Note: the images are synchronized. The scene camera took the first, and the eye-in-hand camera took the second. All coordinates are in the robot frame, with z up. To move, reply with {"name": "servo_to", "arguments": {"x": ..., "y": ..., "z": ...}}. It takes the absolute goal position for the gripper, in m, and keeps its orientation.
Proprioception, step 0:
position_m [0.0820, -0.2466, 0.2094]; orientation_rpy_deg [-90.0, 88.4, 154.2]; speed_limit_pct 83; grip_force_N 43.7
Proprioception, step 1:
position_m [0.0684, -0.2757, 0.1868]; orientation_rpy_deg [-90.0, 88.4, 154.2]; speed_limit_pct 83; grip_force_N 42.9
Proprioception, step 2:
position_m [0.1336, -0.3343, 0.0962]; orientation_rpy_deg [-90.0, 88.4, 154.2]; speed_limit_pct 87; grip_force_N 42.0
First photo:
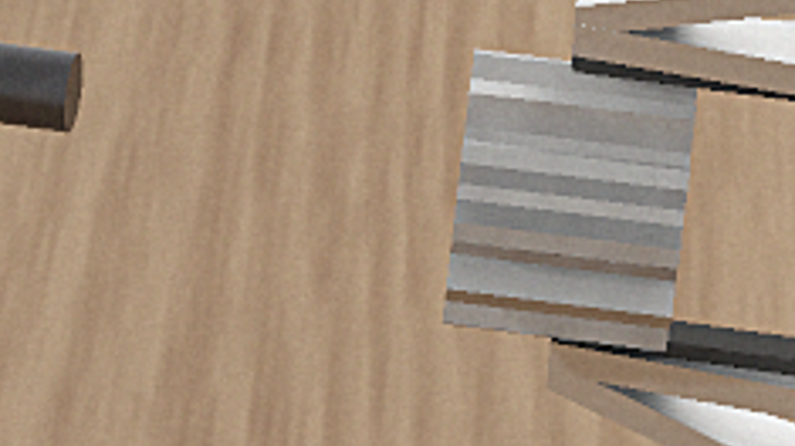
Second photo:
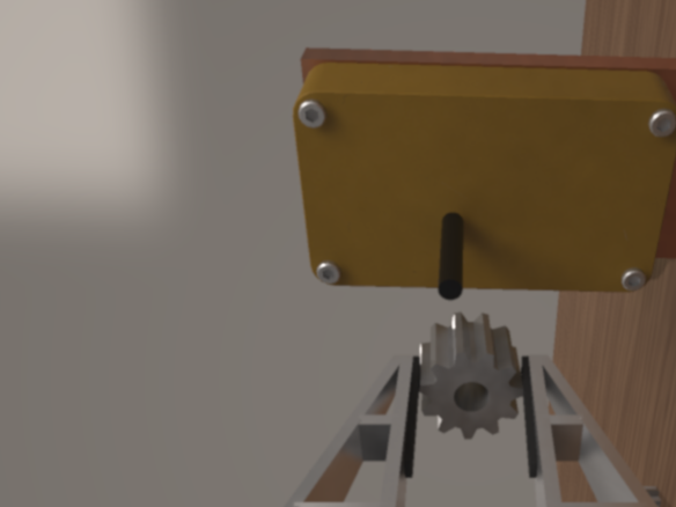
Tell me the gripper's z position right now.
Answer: 0.0962 m
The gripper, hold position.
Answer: {"name": "servo_to", "arguments": {"x": 0.1336, "y": -0.3343, "z": 0.0962}}
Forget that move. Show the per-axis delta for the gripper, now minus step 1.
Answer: [0.0652, -0.0586, -0.0906]
